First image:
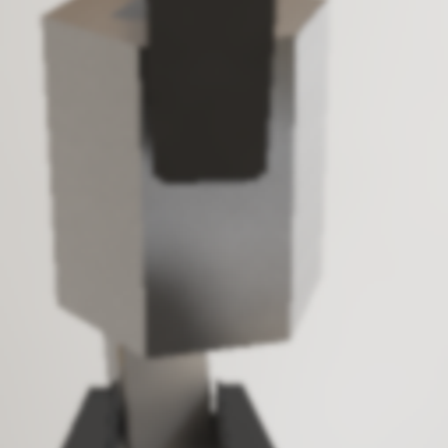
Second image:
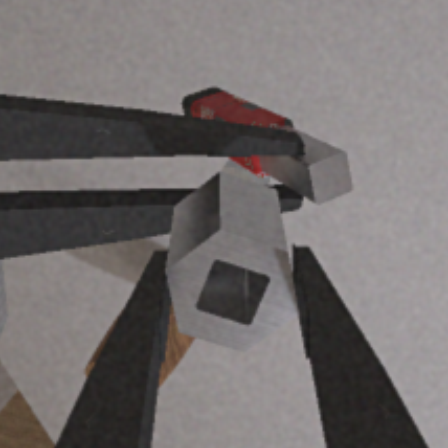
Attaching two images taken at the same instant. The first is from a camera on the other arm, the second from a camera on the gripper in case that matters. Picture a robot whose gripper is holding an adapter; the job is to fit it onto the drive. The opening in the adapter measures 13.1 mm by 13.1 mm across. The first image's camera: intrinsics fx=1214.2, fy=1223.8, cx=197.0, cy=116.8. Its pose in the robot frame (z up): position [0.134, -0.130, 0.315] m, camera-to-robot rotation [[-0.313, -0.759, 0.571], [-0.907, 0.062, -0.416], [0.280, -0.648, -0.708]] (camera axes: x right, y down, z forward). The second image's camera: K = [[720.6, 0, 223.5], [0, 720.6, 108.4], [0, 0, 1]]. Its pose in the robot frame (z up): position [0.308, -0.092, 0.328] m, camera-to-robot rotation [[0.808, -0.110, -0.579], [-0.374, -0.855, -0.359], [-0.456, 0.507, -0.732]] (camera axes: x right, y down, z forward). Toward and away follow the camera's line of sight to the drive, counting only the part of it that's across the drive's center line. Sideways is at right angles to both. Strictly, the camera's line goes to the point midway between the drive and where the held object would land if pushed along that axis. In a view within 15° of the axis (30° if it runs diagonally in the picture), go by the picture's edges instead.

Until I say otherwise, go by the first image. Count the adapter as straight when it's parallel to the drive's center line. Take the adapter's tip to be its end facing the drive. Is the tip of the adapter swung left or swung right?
It's swung left.

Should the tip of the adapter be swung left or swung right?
It should be swung right.

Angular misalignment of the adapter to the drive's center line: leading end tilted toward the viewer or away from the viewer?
Away

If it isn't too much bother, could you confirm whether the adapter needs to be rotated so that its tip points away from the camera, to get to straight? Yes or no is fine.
No

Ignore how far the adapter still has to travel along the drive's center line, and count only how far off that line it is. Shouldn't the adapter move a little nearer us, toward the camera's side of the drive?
No

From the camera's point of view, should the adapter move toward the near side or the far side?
Toward the far side.

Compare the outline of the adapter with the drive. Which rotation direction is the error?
Clockwise

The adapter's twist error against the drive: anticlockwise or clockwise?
The twist error is clockwise.

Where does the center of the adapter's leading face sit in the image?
(192, 293)

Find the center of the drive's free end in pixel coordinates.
(152, 321)

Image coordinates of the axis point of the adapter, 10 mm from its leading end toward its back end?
(191, 211)

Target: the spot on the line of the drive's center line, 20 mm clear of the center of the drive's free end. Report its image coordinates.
(138, 178)

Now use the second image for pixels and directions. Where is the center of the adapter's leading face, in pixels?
(230, 224)

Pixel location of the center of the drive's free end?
(331, 178)

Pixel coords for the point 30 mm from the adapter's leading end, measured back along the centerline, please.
(232, 285)

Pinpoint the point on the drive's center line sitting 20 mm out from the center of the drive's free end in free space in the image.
(372, 200)

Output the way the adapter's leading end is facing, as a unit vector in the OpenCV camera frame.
[-0.01, -0.30, 0.96]

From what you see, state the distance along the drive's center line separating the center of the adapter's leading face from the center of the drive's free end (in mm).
6 mm

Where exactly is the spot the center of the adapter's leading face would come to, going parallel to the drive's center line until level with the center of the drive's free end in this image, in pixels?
(221, 216)

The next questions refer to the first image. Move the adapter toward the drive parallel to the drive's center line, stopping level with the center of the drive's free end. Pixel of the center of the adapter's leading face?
(197, 345)

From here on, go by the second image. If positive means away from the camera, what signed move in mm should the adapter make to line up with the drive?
+24 mm

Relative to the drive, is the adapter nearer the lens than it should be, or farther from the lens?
Nearer
